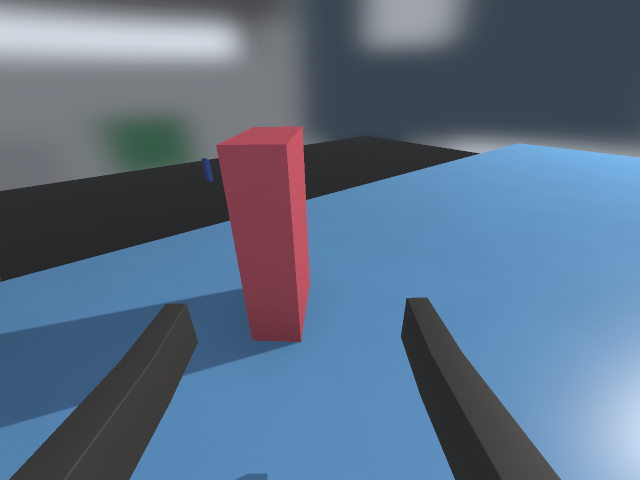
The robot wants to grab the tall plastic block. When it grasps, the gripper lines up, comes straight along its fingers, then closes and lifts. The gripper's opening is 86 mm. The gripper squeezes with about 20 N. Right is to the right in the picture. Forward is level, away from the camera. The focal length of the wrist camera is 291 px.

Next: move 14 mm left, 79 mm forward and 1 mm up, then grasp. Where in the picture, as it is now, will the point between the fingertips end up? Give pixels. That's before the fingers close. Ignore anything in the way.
(284, 232)

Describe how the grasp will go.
It's held firmly, and lifts cleanly.

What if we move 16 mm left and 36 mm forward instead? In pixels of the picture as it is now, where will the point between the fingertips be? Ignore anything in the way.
(272, 271)

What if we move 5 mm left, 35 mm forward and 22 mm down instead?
(295, 305)

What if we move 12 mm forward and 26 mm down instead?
(302, 344)

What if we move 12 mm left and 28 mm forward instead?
(276, 280)
